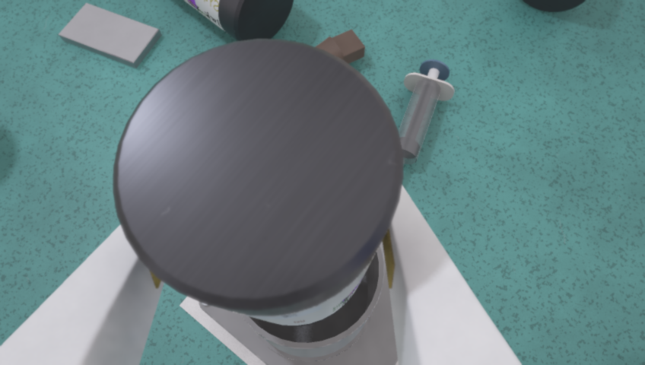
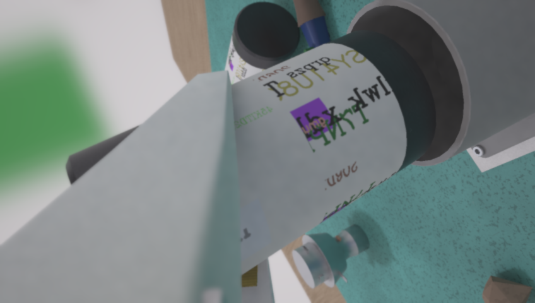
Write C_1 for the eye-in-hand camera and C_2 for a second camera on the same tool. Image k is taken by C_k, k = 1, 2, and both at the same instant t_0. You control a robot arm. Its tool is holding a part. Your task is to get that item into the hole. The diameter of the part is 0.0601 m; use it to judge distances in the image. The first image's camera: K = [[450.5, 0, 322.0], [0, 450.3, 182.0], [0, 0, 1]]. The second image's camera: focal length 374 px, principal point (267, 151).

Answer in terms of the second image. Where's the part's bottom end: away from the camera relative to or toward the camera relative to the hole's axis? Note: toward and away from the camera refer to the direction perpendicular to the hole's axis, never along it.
Away
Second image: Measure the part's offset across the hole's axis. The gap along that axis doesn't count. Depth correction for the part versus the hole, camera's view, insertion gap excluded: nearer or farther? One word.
nearer
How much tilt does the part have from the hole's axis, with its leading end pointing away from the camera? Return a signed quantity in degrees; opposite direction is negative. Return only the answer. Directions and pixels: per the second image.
4
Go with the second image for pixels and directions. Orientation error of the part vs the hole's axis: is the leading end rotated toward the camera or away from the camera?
Away
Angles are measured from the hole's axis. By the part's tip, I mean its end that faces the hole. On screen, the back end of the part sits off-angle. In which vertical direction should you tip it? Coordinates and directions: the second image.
Up
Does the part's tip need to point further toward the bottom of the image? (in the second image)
Yes
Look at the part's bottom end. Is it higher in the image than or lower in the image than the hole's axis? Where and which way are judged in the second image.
Lower
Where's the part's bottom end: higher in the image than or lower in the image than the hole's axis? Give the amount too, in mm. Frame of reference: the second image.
1.4 mm lower
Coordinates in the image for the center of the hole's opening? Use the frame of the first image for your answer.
(306, 265)
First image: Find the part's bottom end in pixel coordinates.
(297, 256)
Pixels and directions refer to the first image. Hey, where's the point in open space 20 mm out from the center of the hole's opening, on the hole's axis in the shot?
(304, 253)
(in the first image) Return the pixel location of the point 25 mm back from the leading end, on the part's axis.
(292, 245)
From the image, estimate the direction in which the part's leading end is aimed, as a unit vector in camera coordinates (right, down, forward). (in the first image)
[0.02, 0.33, 0.94]
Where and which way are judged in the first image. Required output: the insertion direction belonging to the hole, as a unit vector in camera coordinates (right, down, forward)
[0.00, 0.42, 0.91]
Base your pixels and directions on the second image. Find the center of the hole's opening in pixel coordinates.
(394, 88)
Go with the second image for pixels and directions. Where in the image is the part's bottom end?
(377, 98)
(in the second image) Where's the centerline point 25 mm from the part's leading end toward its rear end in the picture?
(333, 123)
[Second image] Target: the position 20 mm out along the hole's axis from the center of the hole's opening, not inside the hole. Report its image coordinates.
(356, 104)
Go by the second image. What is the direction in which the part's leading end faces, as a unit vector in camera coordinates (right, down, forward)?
[0.82, -0.44, 0.36]
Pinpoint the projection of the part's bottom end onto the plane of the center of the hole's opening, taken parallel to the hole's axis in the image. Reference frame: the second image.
(389, 93)
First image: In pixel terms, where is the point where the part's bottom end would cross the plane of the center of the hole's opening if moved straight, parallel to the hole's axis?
(297, 260)
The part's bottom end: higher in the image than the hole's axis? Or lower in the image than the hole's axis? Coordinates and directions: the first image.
Higher
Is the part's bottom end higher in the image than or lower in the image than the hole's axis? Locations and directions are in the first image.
Higher
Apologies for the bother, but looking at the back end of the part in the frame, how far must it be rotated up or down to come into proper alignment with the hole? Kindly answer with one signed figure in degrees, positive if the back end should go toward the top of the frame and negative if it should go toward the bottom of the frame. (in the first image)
+5°
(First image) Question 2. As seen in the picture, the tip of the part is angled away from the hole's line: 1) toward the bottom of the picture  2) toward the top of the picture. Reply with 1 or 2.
2
